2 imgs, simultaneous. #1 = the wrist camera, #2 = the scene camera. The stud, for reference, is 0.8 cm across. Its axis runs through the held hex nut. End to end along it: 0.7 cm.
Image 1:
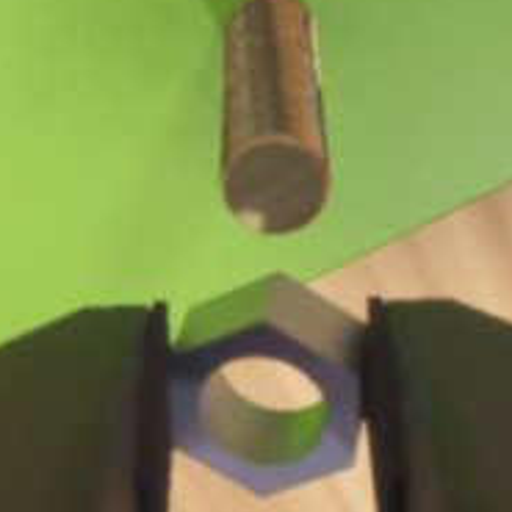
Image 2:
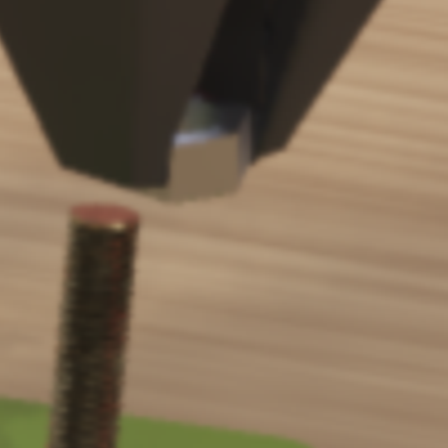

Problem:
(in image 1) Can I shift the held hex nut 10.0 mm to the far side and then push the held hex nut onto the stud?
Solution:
No. That move goes the wrong way. Tilt the held hex nut's tail end 10° right, pivoting on its leading end. Move the held hex nut 10.0 mm to the near side. Then slide it straight on.
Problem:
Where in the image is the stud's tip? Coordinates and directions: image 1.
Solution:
[275, 188]
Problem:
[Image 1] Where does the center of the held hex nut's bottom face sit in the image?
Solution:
[278, 358]
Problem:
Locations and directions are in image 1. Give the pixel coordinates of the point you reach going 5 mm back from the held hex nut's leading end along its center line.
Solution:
[266, 398]
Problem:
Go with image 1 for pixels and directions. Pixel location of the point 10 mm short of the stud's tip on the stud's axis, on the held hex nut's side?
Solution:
[277, 257]
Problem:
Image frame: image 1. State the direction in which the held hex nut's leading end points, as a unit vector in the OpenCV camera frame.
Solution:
[0.18, -0.59, 0.79]
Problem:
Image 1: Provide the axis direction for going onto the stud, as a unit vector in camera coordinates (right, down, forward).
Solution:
[0.00, -0.59, 0.81]
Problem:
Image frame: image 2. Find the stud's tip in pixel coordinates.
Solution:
[104, 213]
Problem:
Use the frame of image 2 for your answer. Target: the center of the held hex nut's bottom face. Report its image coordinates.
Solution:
[183, 176]
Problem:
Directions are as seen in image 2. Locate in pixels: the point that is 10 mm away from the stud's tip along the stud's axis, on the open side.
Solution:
[113, 123]
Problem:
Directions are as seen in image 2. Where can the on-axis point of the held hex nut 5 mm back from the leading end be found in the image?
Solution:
[182, 132]
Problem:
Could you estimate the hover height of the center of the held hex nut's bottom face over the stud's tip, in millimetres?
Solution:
6.7 mm
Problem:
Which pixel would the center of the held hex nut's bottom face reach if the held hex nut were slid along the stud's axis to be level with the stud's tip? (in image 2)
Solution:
[177, 237]
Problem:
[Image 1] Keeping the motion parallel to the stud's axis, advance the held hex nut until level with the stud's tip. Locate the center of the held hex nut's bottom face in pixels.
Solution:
[277, 310]
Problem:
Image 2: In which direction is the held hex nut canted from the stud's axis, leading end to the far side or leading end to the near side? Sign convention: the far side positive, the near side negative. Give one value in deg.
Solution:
8
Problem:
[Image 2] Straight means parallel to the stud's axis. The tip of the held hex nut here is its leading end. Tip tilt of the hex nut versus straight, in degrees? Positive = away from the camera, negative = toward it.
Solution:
+8°
